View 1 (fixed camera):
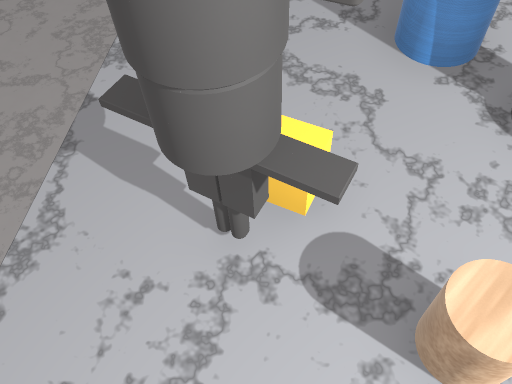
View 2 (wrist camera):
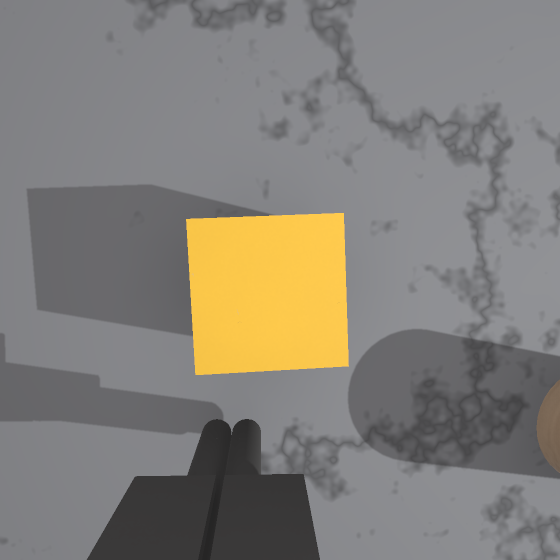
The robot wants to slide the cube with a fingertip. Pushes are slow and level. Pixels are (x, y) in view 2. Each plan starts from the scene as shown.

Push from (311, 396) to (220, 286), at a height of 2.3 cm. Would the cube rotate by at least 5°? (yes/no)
yes

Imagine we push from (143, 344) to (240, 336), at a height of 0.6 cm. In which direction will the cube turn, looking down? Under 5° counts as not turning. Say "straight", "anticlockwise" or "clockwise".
anticlockwise

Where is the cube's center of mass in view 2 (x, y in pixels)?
(268, 287)
